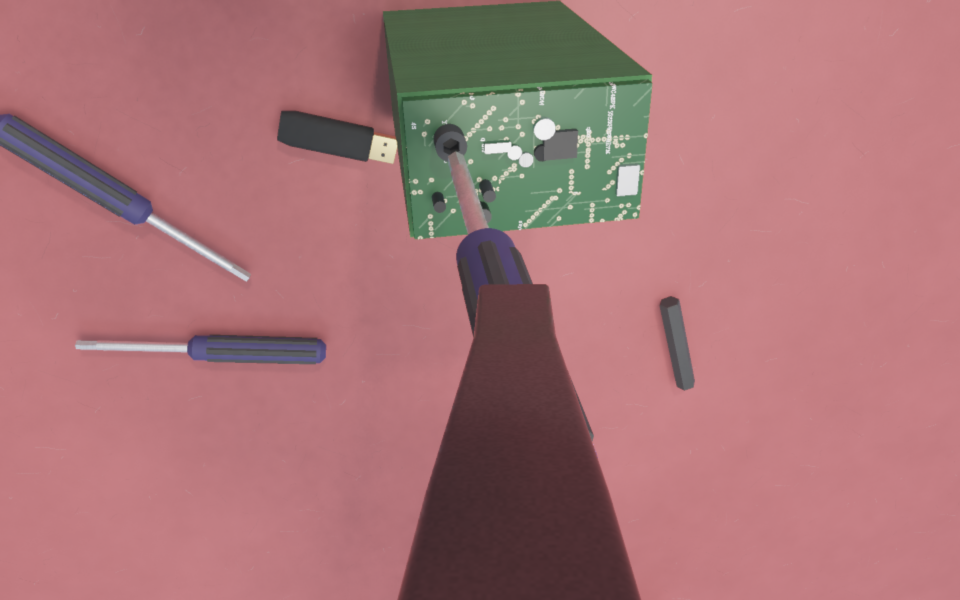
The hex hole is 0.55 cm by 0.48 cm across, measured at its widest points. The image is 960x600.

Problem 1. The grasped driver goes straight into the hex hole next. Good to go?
Yes. It's lined up and straight, so push it straight in.

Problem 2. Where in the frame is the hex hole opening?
(451, 147)

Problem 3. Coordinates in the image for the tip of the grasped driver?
(455, 159)

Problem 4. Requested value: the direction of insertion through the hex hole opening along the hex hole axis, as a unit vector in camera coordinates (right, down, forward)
[-0.15, -0.53, 0.83]

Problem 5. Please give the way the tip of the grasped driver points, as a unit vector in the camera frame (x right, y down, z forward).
[-0.14, -0.53, 0.84]

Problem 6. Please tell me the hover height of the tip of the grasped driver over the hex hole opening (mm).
9.8 mm

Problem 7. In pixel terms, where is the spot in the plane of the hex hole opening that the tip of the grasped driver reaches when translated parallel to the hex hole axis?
(451, 146)

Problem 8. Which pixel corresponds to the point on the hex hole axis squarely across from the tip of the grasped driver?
(455, 159)
